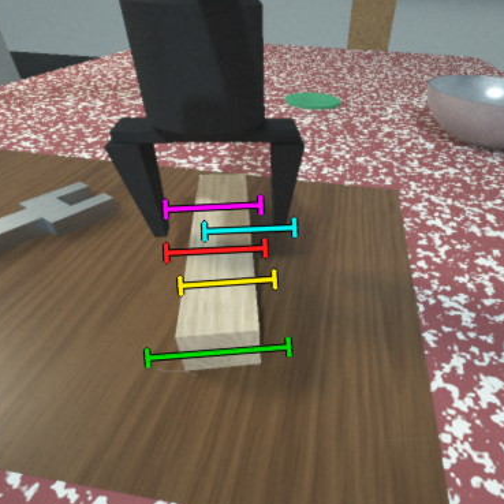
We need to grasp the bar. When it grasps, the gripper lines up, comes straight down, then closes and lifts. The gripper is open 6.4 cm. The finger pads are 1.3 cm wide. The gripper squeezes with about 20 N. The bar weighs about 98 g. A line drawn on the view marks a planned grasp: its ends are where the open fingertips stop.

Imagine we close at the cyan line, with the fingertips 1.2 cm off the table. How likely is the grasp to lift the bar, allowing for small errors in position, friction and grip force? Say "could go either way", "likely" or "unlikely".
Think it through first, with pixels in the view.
Open fingertips: (204, 231) and (294, 227)
Way in: a finger hits the bar at (193, 219).
Answer: unlikely
